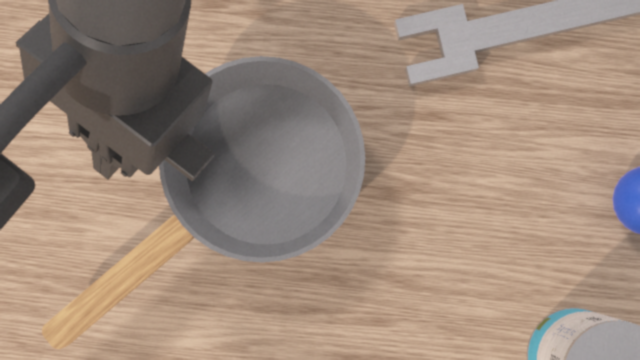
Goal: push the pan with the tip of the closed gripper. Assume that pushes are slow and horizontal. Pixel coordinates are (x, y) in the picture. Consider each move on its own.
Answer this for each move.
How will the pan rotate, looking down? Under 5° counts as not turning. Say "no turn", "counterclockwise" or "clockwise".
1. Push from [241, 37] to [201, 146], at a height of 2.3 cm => counterclockwise
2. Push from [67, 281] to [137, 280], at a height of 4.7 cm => counterclockwise
